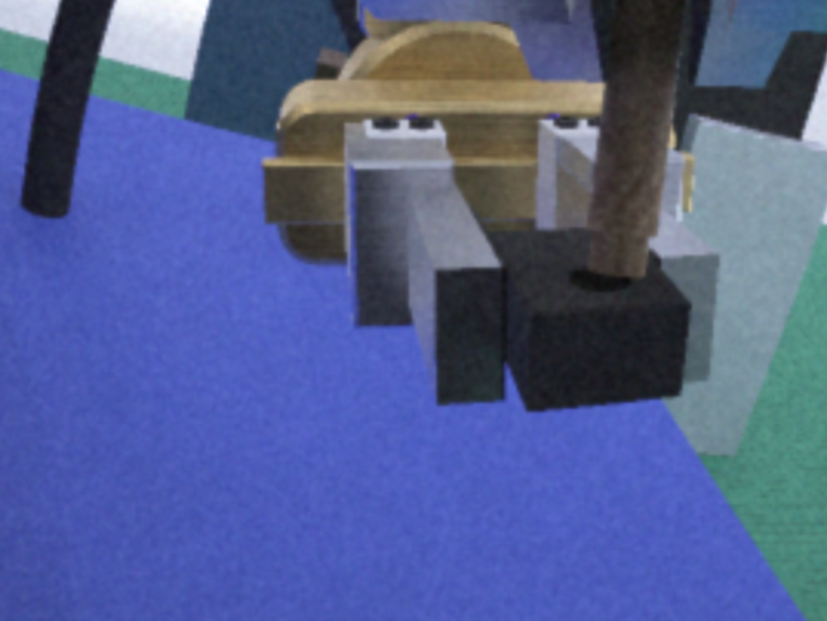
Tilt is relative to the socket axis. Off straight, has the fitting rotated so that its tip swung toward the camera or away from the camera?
Toward the camera
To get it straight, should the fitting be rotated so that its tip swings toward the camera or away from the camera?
Away from the camera
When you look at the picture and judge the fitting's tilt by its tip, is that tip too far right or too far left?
The tip is too far left.
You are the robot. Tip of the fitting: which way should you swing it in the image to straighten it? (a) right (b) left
a
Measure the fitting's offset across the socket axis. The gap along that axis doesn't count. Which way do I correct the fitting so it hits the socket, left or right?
left
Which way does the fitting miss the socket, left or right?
right
